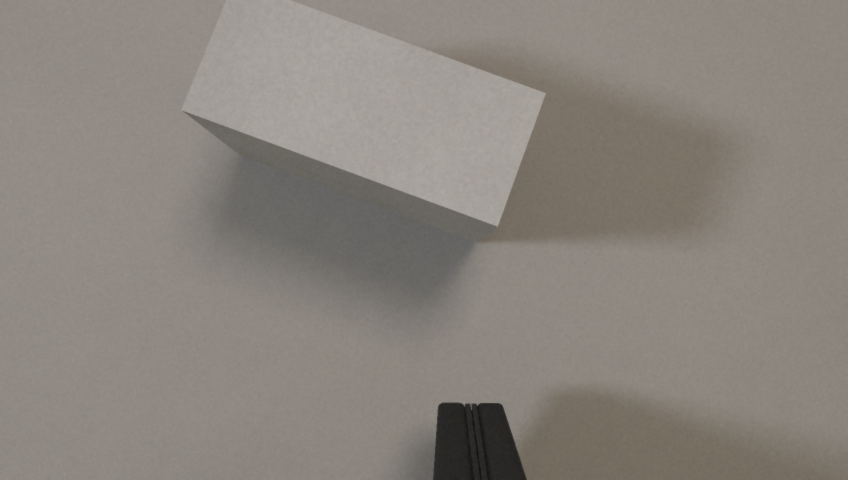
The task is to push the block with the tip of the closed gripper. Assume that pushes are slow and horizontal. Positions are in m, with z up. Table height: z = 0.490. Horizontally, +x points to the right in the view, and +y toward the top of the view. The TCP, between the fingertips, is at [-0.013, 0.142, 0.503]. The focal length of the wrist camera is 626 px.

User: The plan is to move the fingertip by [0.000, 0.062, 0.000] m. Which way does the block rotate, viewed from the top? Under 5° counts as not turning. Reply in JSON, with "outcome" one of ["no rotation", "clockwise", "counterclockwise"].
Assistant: {"outcome": "counterclockwise"}
